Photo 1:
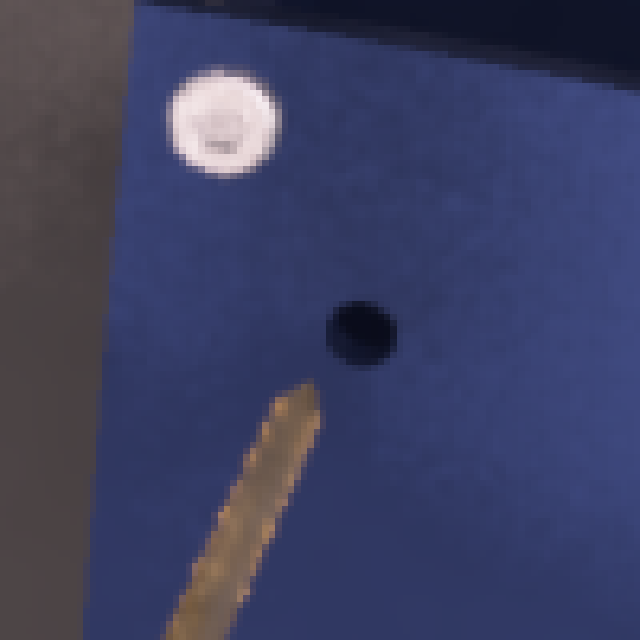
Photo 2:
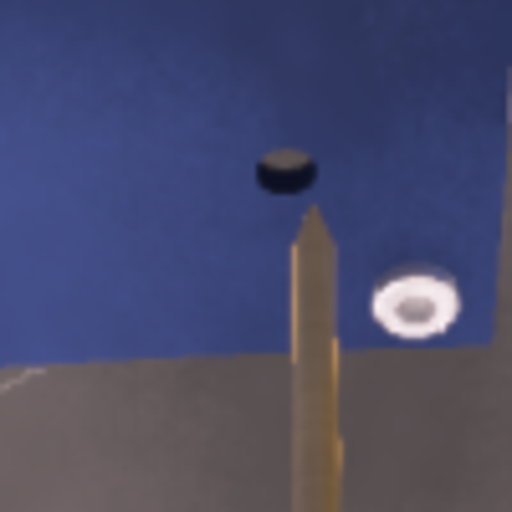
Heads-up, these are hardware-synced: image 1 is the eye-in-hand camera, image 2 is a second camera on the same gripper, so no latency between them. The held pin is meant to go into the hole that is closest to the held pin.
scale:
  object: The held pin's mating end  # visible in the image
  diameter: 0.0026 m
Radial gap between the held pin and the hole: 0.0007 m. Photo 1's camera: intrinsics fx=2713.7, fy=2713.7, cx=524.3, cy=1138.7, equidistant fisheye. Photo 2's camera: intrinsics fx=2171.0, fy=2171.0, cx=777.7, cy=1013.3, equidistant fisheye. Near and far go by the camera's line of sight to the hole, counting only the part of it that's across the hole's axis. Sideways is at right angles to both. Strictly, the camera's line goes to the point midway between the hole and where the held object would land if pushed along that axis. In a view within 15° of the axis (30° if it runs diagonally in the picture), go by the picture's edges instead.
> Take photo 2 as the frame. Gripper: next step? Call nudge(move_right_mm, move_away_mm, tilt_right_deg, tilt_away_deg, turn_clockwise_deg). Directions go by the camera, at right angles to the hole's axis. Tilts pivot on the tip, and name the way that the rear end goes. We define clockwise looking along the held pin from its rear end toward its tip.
nudge(-1.7, 1.2, 0, 0, 0)
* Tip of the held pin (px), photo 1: (310, 383)
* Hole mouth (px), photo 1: (361, 334)
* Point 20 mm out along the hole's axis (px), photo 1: (282, 514)
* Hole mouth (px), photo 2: (286, 172)
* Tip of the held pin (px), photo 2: (313, 206)
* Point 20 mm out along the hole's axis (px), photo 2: (286, 402)
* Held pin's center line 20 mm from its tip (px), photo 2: (316, 446)
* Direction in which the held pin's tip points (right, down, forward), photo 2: [-0.14, -0.90, 0.42]
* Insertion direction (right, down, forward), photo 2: [-0.14, -0.90, 0.42]
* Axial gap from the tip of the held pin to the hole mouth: 4.5 mm
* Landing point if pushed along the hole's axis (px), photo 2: (313, 158)
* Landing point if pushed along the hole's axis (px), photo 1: (327, 347)

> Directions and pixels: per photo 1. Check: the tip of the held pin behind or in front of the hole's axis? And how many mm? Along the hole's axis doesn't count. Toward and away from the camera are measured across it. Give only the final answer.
Behind, 1.5 mm
